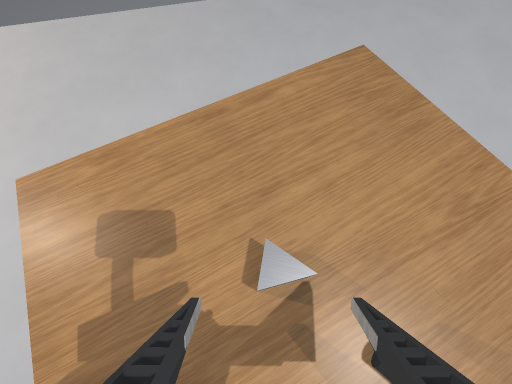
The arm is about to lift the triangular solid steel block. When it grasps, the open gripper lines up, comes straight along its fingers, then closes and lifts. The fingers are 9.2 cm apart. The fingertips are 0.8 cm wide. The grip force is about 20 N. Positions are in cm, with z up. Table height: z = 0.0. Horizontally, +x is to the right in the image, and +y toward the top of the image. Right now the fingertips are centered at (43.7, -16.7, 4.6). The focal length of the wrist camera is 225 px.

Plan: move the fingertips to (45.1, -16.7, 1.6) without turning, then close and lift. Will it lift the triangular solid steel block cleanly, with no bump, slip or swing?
No

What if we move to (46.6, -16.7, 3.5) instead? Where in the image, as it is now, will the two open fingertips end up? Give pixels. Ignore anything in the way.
(248, 302) and (388, 302)

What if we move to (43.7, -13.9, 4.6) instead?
(205, 257) and (343, 256)
